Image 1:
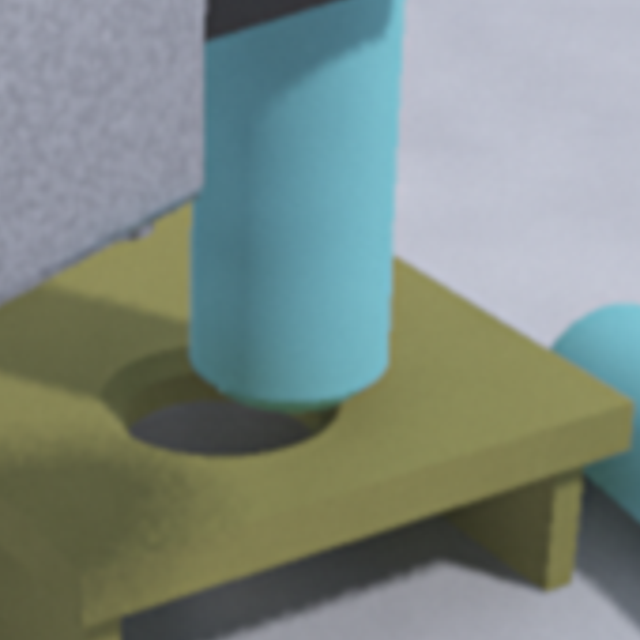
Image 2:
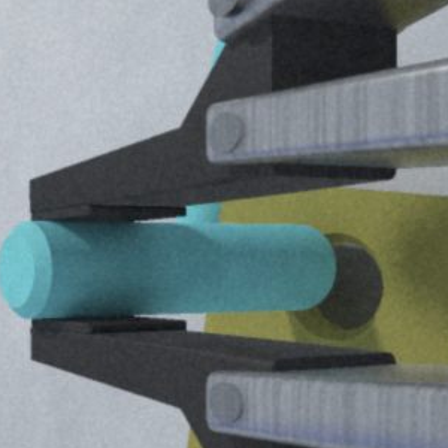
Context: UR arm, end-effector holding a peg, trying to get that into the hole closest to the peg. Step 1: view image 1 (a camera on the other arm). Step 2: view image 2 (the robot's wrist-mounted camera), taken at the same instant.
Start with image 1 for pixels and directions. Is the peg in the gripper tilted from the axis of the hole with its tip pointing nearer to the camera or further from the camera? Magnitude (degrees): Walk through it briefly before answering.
Tip at (288, 376)
30 mm back along its center line: (298, 36)
If it were straight, that would be at (298, 36)
The difference has a component of 0.0 px nearer to the camera
At about 4.15 px/mm, that's 0.0 / 4.15 = 0.0 mm
Its back end leans asin(0.0 / 30) = 0° that way
Final answer: 0 degrees
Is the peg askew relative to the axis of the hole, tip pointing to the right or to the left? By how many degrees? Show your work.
Tip at (288, 376)
30 mm back along its center line: (298, 36)
If it were straight, that would be at (298, 36)
The difference has a component of 0.0 px to the left
At about 12.76 px/mm, that's 0.0 / 12.76 = 0.0 mm
Its back end leans asin(0.0 / 30) = 0° that way
Final answer: 0 degrees
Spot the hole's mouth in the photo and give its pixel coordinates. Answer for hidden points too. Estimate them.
(221, 398)
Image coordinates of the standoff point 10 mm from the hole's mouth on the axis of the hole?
(222, 291)
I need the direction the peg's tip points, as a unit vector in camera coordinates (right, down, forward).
[-0.04, 0.90, 0.44]
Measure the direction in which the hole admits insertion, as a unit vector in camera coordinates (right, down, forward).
[-0.04, 0.90, 0.44]
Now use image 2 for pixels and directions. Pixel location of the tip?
(304, 267)
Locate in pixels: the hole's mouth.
(332, 286)
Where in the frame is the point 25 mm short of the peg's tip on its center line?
(199, 268)
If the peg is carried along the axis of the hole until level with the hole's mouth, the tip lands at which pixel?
(312, 267)
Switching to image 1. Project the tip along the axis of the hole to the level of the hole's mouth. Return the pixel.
(287, 398)
